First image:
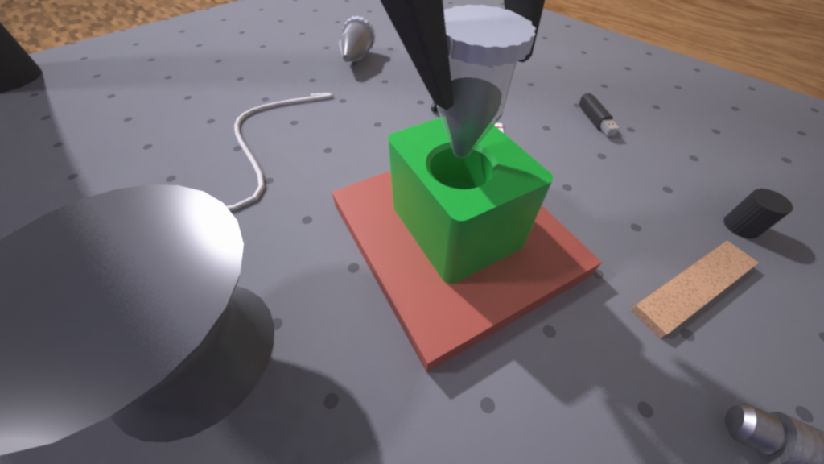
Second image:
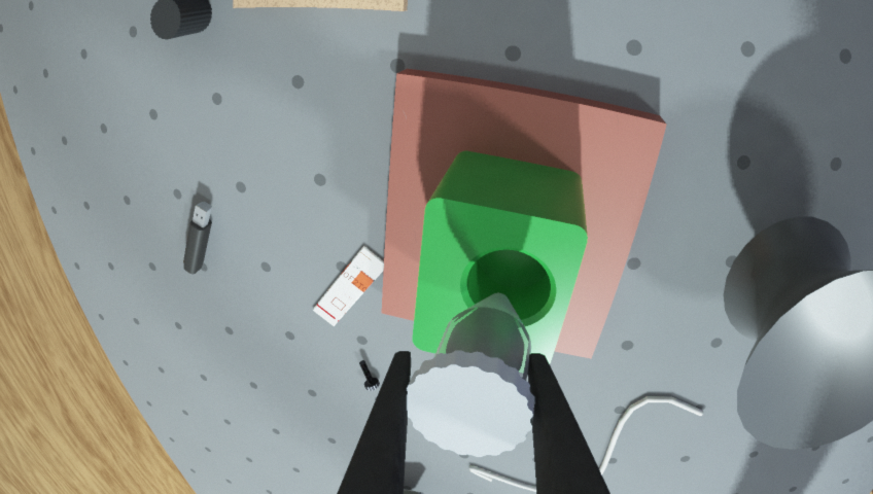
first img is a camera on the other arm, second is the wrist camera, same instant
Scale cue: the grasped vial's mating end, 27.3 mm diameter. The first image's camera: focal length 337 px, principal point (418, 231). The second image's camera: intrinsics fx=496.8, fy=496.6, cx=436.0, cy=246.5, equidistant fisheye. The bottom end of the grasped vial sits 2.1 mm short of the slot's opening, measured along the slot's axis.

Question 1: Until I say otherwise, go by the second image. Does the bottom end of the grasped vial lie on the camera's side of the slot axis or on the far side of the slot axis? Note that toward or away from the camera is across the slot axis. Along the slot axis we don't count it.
far side

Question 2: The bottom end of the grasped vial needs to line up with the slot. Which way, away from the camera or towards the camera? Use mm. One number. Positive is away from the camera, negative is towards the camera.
-4.0

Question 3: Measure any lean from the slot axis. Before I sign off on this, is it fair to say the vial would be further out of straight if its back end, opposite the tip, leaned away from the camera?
No

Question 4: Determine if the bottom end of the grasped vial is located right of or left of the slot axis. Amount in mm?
2.2 mm left

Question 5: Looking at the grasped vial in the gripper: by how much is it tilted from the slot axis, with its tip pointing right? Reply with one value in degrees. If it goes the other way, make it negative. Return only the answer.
1
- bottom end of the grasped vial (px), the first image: (461, 153)
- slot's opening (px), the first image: (461, 163)
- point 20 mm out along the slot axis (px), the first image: (466, 126)
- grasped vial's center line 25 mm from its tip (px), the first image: (470, 105)
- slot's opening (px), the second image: (507, 290)
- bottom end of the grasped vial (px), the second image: (498, 301)
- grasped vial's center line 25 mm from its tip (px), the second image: (487, 345)
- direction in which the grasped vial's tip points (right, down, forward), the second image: [0.25, -0.44, 0.86]
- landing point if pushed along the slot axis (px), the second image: (499, 298)
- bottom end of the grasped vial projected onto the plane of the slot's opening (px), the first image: (460, 157)
